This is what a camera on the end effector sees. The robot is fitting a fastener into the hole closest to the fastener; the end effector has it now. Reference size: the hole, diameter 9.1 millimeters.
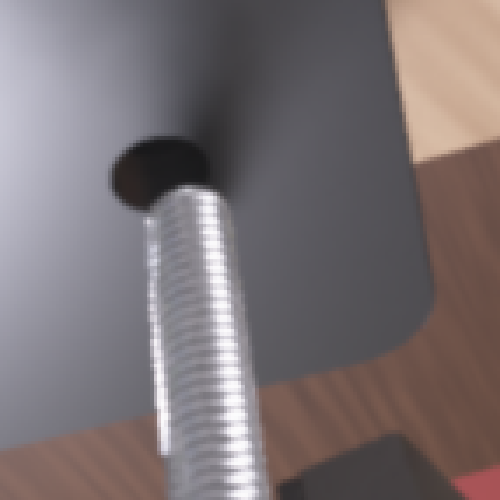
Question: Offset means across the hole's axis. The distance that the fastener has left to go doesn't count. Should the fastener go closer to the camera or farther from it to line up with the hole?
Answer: Closer
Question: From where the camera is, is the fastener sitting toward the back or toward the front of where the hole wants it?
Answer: back
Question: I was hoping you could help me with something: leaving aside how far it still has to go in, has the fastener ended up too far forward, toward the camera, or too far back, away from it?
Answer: back
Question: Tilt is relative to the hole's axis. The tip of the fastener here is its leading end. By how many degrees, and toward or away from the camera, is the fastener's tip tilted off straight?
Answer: 6 degrees, away from the camera.
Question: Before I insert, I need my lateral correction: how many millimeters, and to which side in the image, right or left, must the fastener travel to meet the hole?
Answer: 2.2 mm, left
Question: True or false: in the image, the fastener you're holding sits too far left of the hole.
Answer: False
